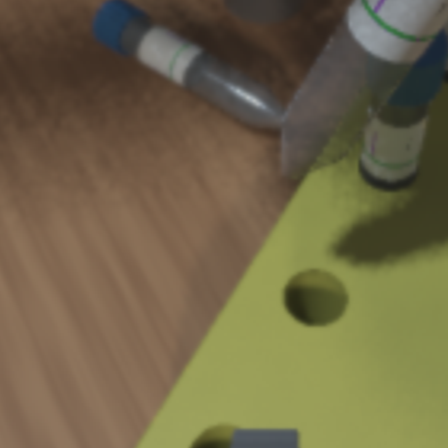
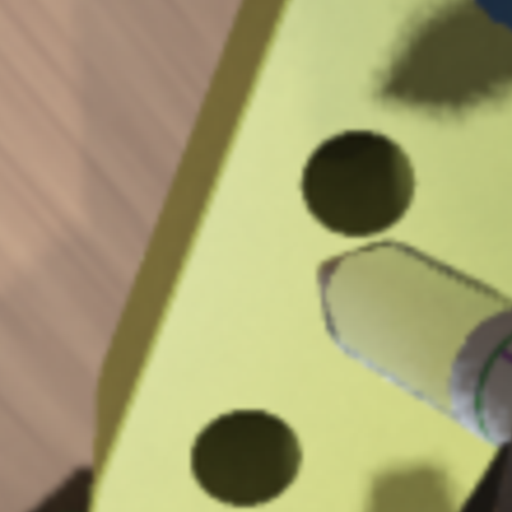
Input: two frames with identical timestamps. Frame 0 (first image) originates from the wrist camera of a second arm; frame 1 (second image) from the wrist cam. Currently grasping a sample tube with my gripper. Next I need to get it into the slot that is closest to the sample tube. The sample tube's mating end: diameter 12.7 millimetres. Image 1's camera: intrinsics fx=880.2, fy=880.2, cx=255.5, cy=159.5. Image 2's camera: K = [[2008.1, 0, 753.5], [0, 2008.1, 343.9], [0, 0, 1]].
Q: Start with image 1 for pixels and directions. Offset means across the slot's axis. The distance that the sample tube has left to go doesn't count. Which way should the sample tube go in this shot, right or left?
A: It should go right.
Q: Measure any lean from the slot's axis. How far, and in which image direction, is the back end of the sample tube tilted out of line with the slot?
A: 22° to the right
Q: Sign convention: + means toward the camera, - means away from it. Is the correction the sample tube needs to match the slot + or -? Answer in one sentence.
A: The correction is +.
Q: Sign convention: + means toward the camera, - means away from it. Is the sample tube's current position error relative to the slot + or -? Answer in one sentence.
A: The error is -.
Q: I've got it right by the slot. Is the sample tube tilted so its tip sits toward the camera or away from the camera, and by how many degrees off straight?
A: Tip toward the camera, 3°
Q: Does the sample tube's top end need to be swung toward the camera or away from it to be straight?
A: The top end needs to be swung toward the camera.
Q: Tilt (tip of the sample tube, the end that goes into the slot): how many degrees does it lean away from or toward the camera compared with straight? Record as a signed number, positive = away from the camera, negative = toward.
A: -3°
